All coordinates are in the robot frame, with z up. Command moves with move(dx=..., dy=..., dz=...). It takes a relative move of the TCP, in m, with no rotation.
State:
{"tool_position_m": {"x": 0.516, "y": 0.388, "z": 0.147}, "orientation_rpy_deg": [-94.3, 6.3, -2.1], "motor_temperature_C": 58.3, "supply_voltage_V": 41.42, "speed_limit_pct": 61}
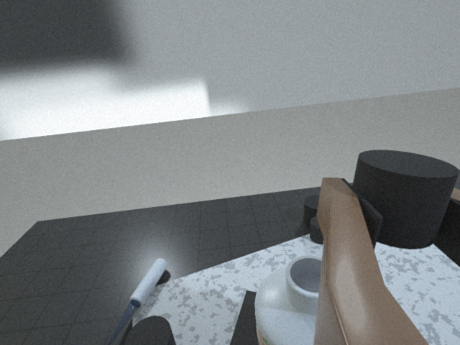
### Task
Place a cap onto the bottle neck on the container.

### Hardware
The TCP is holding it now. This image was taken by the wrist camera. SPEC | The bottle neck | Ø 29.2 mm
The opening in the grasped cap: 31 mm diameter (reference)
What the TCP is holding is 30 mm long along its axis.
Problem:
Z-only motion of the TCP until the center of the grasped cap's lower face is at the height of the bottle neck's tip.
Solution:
move(dx=0.000, dy=0.000, dz=-0.037)
